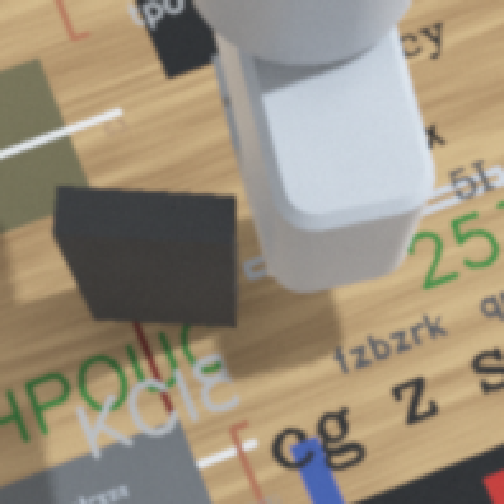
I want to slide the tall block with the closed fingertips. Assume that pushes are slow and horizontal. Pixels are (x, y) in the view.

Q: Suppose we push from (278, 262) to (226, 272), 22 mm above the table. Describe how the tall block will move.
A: It slides along with almost no turn.

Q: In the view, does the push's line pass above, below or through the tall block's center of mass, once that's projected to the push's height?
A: Through it

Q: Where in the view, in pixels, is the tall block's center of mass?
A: (156, 264)

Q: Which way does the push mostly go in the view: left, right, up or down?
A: left
